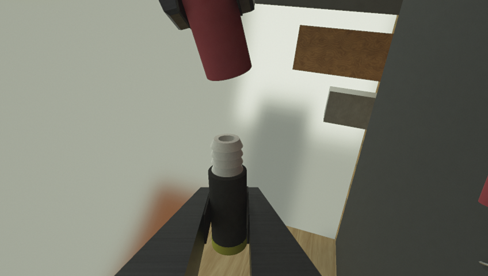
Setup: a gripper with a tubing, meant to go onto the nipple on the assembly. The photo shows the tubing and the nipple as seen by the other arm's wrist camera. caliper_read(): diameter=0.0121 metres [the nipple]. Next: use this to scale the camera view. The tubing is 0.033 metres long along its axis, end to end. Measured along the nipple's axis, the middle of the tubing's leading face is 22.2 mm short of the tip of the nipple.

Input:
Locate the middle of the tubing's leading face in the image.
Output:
(229, 72)

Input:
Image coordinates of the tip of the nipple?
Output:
(226, 138)

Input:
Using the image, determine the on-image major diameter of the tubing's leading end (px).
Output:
47 px

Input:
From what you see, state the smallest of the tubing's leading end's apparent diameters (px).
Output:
13 px

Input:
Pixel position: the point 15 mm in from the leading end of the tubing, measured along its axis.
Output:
(217, 30)

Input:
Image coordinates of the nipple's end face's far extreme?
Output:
(226, 133)

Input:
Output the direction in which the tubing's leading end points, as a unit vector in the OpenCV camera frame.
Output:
[0.23, 0.84, 0.50]

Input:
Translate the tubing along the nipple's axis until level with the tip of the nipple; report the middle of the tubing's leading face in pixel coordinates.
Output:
(230, 128)

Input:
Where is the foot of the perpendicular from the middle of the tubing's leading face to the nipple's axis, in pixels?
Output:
(224, 76)

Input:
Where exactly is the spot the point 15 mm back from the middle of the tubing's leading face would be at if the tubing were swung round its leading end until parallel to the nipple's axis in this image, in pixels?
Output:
(228, 28)

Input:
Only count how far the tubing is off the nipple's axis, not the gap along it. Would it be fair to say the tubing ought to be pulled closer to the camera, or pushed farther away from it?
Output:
pulled

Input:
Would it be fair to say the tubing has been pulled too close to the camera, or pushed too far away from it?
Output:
pushed

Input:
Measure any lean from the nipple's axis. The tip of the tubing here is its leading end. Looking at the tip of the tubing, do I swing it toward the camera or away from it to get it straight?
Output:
Toward

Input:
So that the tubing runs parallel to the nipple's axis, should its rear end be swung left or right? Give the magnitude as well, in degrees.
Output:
Right, 14°

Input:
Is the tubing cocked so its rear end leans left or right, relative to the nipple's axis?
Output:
Left
